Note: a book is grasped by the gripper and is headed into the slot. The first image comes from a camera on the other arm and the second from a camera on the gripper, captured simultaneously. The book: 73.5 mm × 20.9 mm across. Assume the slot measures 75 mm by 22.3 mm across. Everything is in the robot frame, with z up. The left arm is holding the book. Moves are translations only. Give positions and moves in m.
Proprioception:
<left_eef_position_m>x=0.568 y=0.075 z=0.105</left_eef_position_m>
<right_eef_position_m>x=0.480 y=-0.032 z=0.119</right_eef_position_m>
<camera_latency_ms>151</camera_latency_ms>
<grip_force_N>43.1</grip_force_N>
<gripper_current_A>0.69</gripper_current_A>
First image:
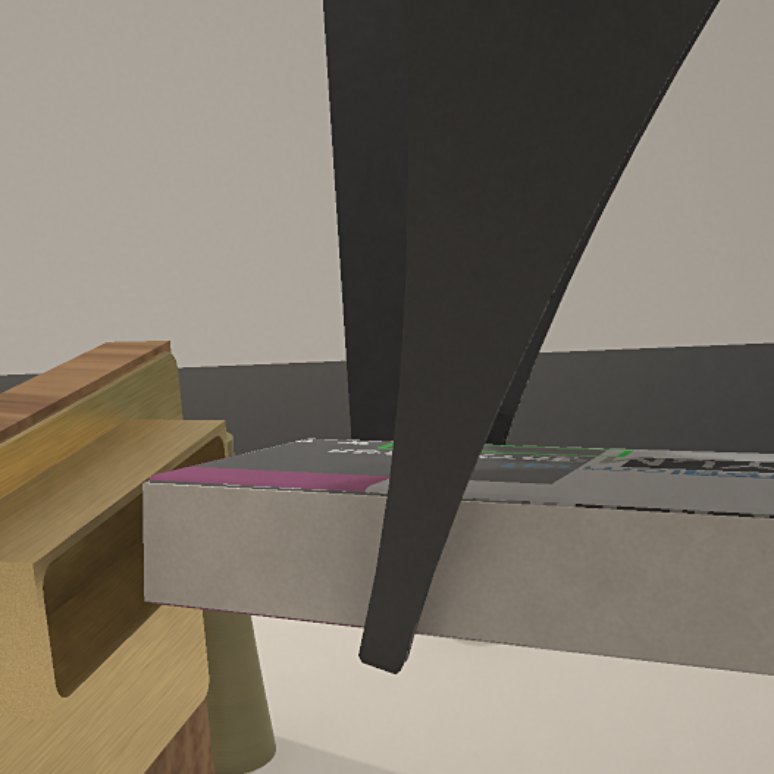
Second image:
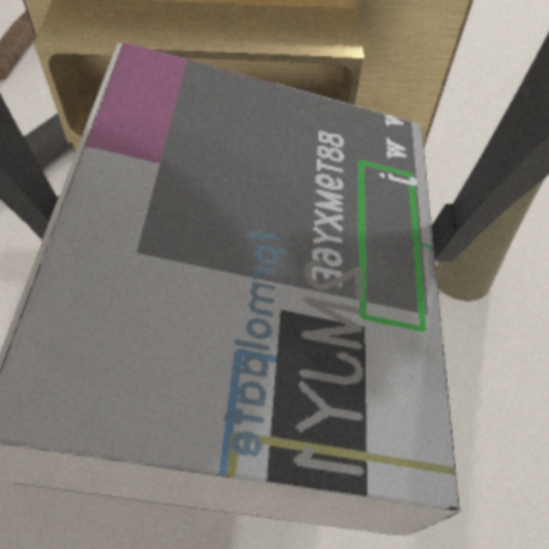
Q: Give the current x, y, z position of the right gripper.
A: x=0.480 y=-0.032 z=0.119
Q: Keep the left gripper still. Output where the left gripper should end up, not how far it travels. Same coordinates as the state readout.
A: x=0.568 y=0.075 z=0.105
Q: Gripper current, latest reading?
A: 0.69 A
